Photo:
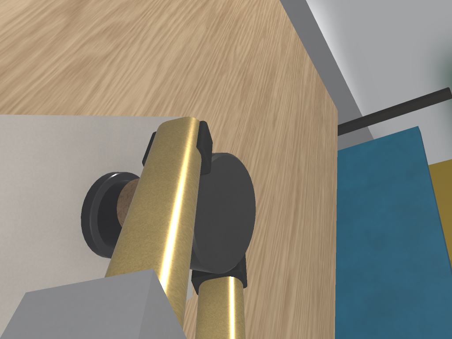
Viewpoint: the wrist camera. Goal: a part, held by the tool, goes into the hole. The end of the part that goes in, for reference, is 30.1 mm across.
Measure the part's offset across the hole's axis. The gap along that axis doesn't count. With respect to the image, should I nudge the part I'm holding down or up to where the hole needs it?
down

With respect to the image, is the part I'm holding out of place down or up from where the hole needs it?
up

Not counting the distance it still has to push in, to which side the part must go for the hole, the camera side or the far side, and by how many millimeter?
To the far side, 6 mm.

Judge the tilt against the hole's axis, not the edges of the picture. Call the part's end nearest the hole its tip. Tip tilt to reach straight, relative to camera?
3° toward the camera.

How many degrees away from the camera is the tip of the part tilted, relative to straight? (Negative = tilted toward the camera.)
3°

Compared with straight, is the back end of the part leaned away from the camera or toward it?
Toward the camera
